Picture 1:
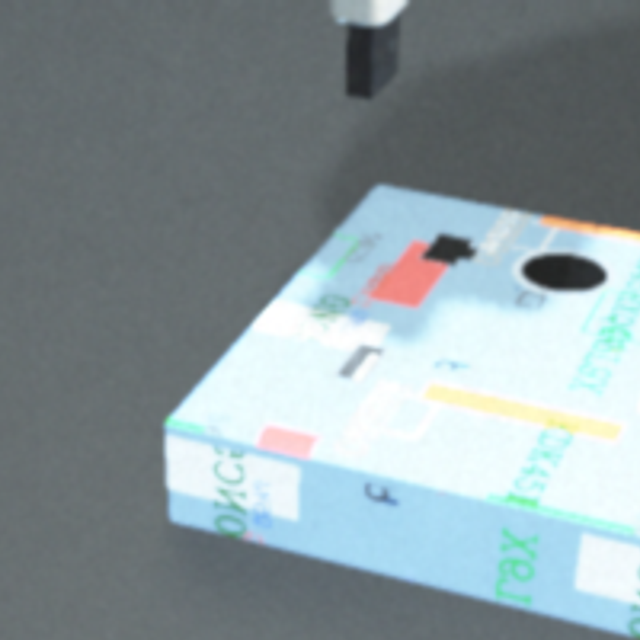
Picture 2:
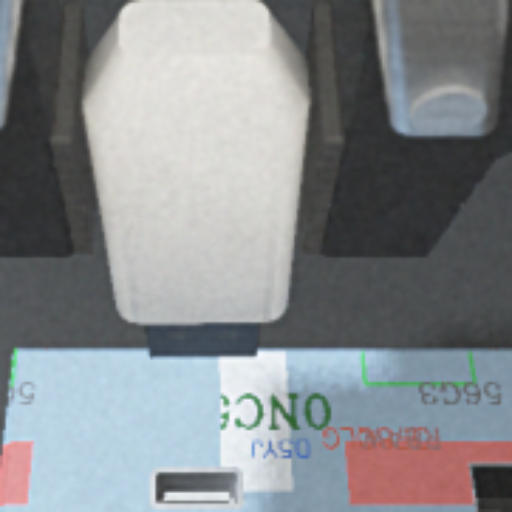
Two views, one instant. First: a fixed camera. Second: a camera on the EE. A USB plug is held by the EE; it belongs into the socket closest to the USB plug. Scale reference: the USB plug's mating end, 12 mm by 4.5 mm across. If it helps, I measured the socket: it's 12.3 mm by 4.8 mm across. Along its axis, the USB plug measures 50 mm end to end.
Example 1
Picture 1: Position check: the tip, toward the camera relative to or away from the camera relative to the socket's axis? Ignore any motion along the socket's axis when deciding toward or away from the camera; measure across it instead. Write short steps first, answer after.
Picture 1: tip at [371, 84], socket at [361, 362]
Picture 2: tip at [203, 340], socket at [196, 488]
Let g be the gap along the axis, d the offset away from picture 1's camera, and s the offset to the right in picture 1
s ≈ 0.1 mm
In picture 1 it looks 42.3 mm out along the axis: 0.87 g + 0.49 d = 42.3
In picture 2 it looks 0.7 mm across the axis (right is positive): 0.94 d + 0.33 s = 0.7
Solving: g = 48.2 mm, d = 0.7 mm
Answer: away
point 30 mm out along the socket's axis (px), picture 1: [366, 198]
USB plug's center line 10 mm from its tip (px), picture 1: [373, 19]
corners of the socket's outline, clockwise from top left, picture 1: [360, 343], [385, 349], [361, 381], [335, 375]
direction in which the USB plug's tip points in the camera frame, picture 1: [-0.02, 0.72, 0.69]
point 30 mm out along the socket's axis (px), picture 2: [196, 407]
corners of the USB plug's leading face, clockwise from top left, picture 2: [150, 323], [256, 322], [257, 358], [149, 359]
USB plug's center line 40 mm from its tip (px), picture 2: [196, 114]
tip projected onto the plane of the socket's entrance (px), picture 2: [201, 487]
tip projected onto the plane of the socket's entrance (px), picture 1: [361, 360]
